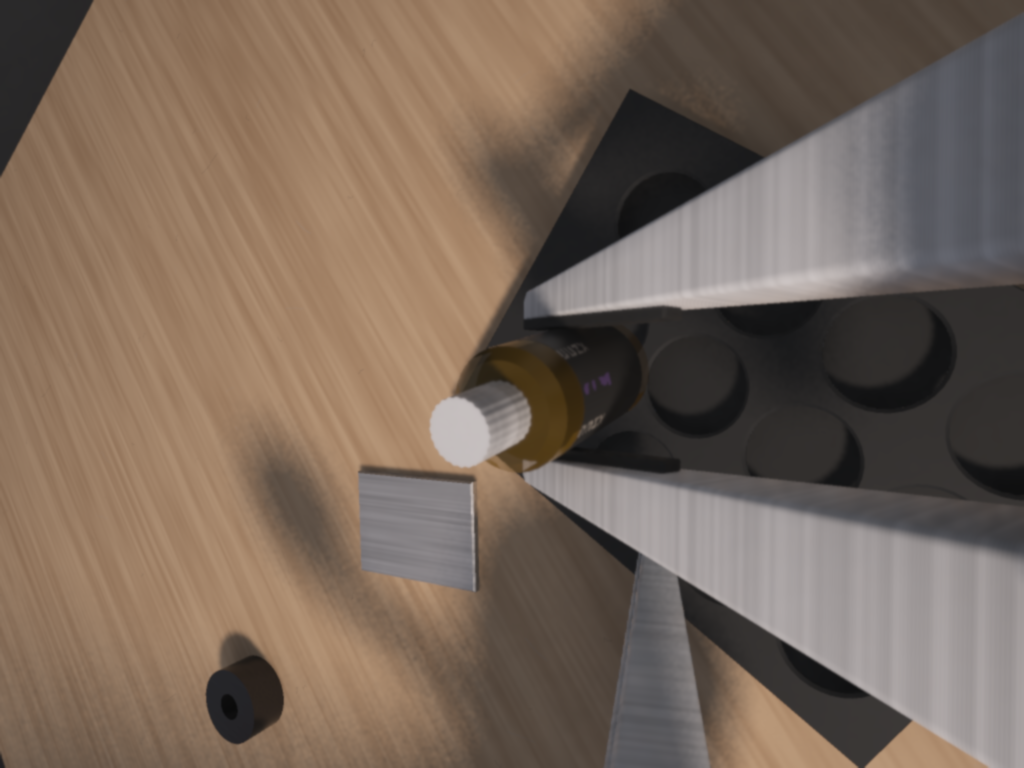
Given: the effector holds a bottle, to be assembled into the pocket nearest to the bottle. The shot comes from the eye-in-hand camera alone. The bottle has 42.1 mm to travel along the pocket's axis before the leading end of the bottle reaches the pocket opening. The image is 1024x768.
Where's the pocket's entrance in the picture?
(694, 386)

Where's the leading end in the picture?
(604, 367)

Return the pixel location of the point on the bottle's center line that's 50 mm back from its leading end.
(472, 426)

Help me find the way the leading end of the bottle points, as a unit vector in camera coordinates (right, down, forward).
[0.51, -0.20, 0.84]

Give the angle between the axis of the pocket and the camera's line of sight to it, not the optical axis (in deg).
15°

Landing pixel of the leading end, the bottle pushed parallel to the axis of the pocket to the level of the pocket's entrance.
(665, 362)

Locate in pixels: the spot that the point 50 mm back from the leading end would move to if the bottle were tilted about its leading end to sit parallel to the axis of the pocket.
(473, 378)

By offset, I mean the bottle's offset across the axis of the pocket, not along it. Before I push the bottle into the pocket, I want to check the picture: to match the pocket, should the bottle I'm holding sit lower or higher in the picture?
lower

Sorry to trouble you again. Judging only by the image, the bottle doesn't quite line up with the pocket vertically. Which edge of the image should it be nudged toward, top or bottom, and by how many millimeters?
Bottom, 7.3 mm

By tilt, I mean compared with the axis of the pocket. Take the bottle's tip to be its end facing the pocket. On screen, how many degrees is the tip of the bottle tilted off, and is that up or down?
8°, up

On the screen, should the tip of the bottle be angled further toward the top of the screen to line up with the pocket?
No

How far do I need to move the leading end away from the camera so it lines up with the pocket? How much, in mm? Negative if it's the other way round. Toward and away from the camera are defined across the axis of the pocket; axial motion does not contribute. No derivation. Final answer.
-6.7

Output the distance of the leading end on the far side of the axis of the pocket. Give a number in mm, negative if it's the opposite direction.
6.7

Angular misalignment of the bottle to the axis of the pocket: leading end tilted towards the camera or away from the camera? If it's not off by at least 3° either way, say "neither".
neither

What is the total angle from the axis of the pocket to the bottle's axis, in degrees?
8°

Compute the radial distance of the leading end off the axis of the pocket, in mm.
9.9 mm
